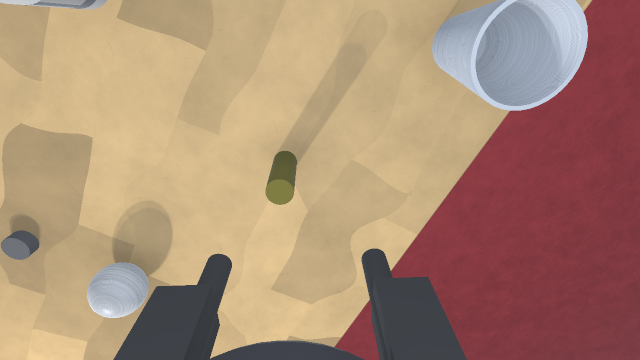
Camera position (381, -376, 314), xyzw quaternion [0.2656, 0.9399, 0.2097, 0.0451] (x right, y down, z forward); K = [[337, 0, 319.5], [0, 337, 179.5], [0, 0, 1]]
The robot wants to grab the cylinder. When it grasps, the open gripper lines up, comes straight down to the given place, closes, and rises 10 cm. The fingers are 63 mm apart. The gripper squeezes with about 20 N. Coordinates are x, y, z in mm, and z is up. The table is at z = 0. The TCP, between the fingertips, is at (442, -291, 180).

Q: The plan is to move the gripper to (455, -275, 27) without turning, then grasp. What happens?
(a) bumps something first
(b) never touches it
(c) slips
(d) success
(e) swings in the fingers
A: d

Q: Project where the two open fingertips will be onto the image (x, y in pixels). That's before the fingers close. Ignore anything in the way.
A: (266, 173) and (334, 171)
